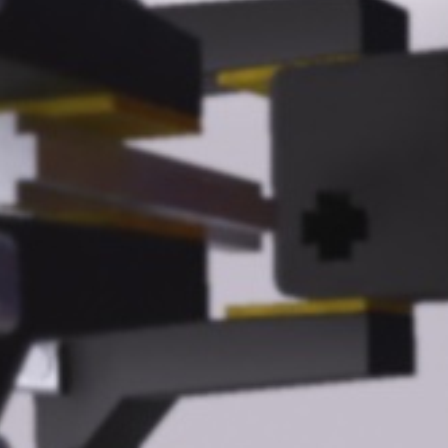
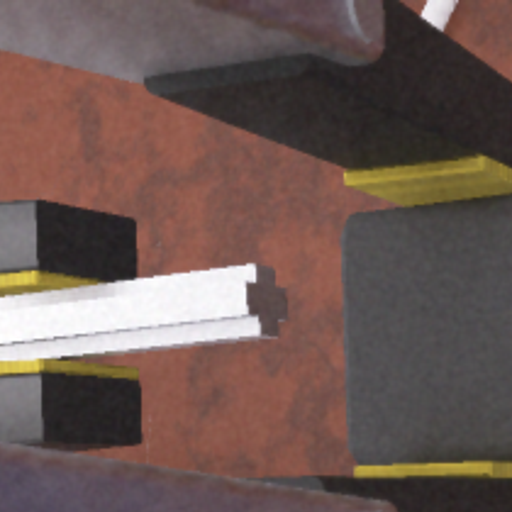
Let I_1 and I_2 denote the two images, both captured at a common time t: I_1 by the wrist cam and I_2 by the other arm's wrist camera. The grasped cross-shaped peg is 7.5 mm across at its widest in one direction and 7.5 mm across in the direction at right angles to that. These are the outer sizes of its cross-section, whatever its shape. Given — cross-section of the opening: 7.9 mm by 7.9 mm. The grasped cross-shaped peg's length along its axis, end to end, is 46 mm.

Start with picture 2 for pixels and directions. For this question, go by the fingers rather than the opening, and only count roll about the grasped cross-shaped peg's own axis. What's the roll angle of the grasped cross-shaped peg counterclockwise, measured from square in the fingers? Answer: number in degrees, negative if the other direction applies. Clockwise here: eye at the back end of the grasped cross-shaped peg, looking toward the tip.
-1
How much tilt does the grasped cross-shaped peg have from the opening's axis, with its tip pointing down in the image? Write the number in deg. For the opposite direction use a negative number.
-1
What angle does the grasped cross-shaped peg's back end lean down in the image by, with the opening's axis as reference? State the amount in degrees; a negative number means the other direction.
1
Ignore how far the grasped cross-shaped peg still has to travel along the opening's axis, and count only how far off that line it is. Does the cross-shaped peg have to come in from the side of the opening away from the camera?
No
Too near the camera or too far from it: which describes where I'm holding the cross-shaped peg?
Too near the camera.
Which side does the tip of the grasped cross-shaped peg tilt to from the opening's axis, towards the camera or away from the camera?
Away
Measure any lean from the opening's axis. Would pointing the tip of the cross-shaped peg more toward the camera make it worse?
No
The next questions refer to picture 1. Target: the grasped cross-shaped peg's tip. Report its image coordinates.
[248, 218]
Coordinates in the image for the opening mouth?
[334, 225]
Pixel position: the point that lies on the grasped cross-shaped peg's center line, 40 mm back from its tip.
[38, 168]
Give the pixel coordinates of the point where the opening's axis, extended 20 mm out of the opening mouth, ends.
[263, 209]
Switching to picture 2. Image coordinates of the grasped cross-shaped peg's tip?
[267, 301]
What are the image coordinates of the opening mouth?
[378, 296]
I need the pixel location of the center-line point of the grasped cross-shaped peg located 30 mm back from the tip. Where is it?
[50, 326]
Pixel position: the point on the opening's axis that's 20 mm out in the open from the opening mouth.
[233, 310]
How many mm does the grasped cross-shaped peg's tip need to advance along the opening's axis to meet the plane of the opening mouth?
10.3 mm
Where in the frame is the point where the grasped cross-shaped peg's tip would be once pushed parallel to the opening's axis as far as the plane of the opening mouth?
[345, 293]
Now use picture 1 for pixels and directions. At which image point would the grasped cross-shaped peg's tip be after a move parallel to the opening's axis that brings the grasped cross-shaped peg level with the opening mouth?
[285, 226]
